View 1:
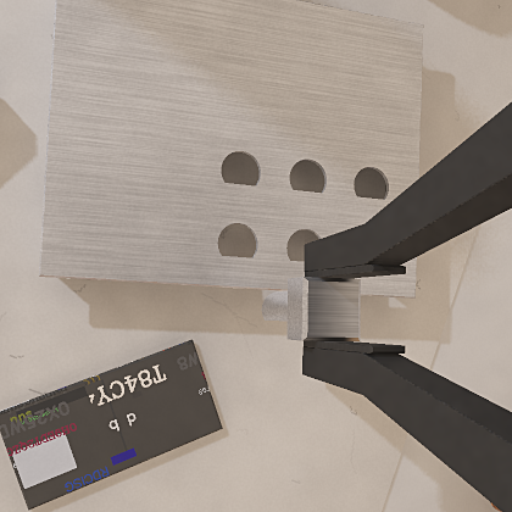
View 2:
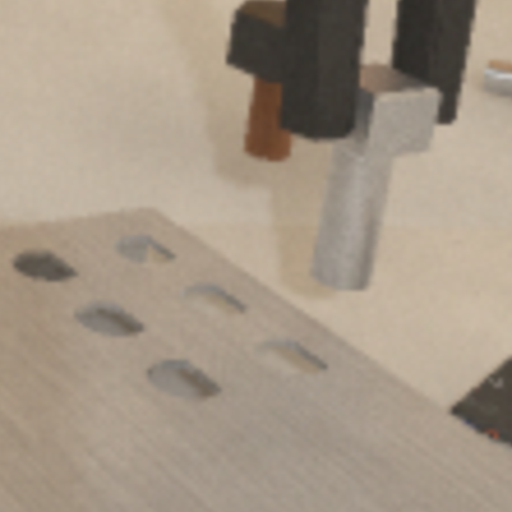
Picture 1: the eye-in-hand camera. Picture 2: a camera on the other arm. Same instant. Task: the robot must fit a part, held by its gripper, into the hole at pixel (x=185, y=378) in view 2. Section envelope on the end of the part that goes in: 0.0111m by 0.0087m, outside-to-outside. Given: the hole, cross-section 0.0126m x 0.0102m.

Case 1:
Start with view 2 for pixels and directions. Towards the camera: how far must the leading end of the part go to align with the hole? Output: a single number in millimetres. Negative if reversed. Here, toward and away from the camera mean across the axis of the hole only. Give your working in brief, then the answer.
View 2: tip at [340, 277], hole at [185, 378]
View 1: tip at [279, 310], hole at [241, 171]
Let g be the gap along the axis, d the offset away from view 2's camera, and s the offset to the right in view 2
s ≈ 22.7 mm
In view 2 it looks 22.2 mm out along the axis: 0.88 g + 0.47 d - 0.02 s = 22.2
In view 1 it looks 40.0 mm across the axis (down is positive): 0.98 d + 0.18 s = 40.0
Solving: g = 6.2 mm, d = 36.6 mm
Final answer: 36.6

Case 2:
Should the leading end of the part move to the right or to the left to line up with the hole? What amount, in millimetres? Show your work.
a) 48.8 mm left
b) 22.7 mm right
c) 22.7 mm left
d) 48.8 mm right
Tip at [340, 277], hole at [185, 378]
Gap along the axis ≈ 6.2 mm
Pushed straight in, it lands at [334, 308]
Its miss has a component of 134.6 px to the right
Scale that way ≈ 5.93 px/mm
Offset = 134.6 / 5.93 = 22.7 mm
Final answer: c
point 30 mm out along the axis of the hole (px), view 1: [275, 149]
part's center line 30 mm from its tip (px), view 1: [320, 309]
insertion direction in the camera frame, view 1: [-0.30, 0.04, 0.95]
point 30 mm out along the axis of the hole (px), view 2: [211, 207]
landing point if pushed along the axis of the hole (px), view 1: [272, 310]
